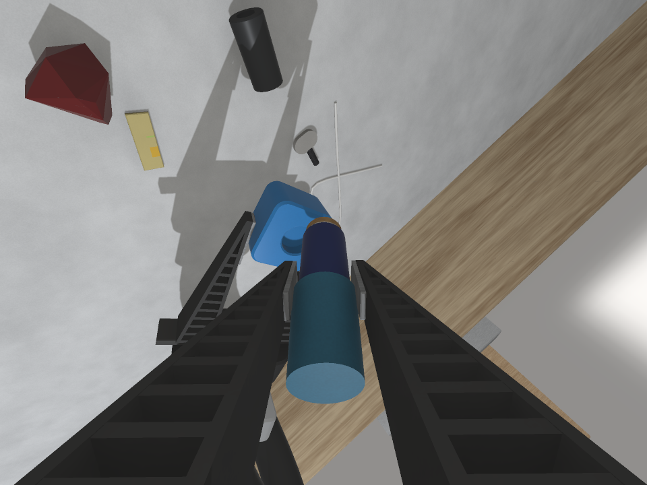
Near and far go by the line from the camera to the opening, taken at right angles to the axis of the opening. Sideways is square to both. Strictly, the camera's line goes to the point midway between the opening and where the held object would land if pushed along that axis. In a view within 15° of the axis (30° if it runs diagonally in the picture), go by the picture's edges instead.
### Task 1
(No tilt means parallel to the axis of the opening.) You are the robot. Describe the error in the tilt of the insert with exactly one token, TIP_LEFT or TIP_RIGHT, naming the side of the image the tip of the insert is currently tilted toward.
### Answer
TIP_RIGHT
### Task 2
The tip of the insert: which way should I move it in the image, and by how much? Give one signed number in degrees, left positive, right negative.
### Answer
17°
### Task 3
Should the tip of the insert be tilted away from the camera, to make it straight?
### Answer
No
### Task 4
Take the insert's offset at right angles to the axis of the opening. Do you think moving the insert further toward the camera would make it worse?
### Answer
Yes
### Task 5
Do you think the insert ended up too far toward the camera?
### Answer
Yes
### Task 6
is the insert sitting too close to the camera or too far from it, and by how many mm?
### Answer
too close to the camera, 8.5 mm
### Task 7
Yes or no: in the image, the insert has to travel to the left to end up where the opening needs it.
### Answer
Yes
